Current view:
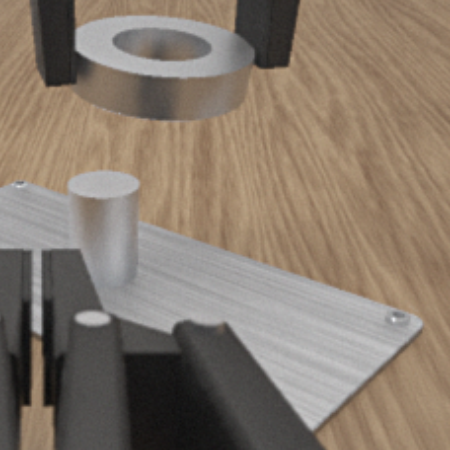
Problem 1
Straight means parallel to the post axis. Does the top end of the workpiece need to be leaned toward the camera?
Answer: No
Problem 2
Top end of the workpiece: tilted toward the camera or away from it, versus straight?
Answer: Toward
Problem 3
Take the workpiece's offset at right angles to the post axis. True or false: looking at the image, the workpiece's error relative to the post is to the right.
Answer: True
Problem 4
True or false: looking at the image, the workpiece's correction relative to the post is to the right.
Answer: False
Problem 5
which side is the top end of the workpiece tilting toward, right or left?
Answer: right
